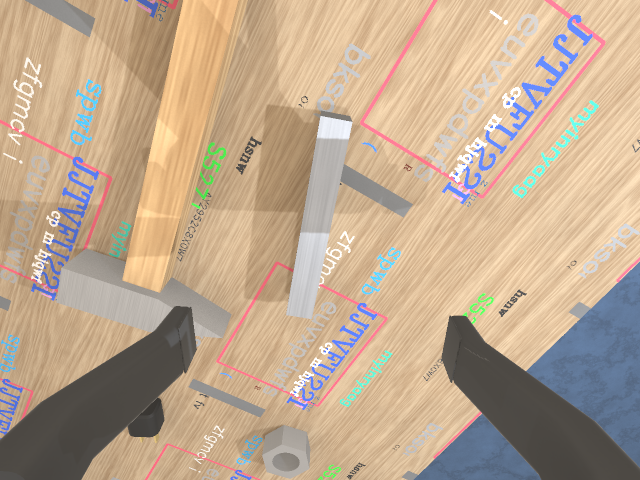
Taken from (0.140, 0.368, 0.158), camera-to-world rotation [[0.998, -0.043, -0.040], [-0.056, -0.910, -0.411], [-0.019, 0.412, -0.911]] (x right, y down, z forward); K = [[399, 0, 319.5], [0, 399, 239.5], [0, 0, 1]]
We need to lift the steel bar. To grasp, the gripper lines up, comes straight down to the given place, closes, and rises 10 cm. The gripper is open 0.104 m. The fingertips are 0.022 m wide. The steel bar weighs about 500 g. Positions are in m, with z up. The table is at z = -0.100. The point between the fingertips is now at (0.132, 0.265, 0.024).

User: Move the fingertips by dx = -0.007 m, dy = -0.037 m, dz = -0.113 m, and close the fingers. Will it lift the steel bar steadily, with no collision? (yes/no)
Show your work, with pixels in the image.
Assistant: Open fingertips: (242, 273) and (388, 278)
Their height above the table: 0.011 m
Way in: clear.
The fingers overlap it by 0.015 m from their tips.
Width at the pads: 0.020 m
Once gripped, the pads press on it head-on.
Weight: about 500 g
Center of mass: (316, 221), 0.043 m horizontally from the middle of where it's gripped
The pads can hold that.
Answer: yes
